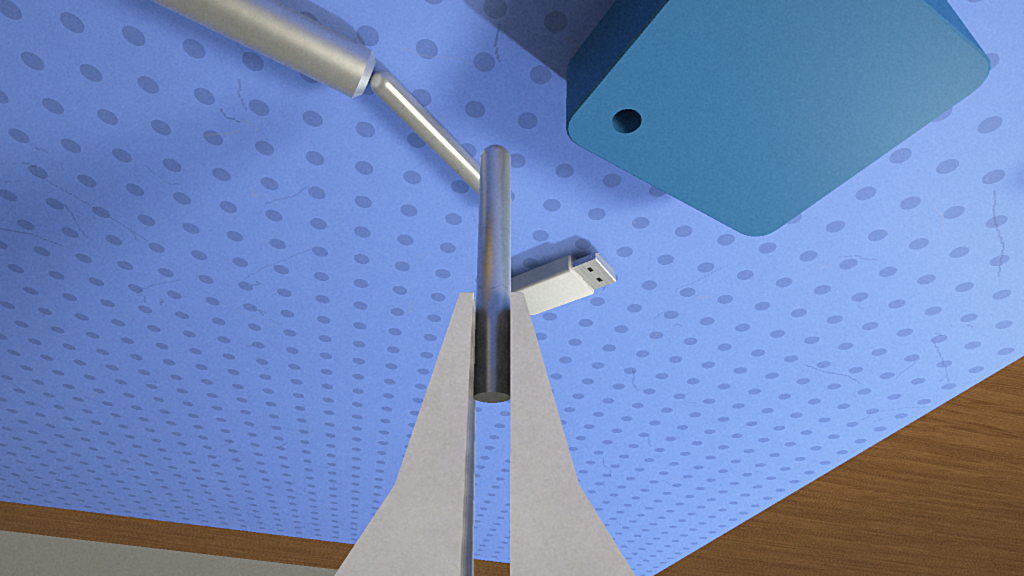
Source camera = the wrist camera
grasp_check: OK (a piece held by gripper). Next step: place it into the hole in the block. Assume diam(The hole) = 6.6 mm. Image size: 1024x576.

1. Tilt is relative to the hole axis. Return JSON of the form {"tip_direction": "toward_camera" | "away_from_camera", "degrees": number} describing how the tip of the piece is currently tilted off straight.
{"tip_direction": "toward_camera", "degrees": 11}
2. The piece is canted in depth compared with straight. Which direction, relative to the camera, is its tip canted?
Toward the camera
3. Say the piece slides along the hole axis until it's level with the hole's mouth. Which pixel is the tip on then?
[500, 110]
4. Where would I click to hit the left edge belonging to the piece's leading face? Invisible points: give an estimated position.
[488, 148]
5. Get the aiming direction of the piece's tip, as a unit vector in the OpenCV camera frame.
[0.00, -0.89, 0.45]
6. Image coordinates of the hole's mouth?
[626, 121]
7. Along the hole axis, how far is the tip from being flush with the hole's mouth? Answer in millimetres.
13.0 mm
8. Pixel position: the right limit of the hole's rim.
[641, 121]
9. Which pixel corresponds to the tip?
[495, 148]
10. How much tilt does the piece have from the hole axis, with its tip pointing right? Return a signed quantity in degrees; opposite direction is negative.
-3
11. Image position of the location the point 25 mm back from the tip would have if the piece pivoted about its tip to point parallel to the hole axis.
[485, 235]
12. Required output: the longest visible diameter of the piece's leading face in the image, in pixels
14 px
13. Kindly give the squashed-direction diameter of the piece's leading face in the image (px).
9 px
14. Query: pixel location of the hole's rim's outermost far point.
[625, 133]
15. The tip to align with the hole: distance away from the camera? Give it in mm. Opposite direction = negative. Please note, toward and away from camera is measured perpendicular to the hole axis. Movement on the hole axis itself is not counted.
3.0
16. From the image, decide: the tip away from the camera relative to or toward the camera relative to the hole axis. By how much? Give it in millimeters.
toward, 3.0 mm
